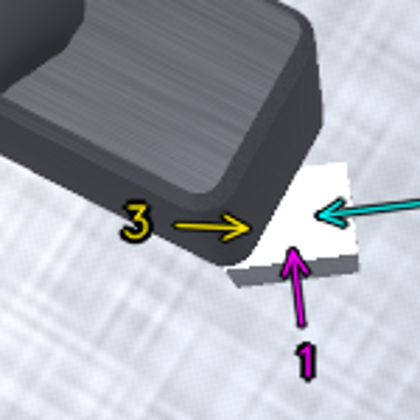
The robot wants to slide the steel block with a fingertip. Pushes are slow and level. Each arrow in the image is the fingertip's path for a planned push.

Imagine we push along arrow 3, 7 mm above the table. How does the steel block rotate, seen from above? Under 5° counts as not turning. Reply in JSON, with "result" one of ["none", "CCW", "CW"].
{"result": "none"}
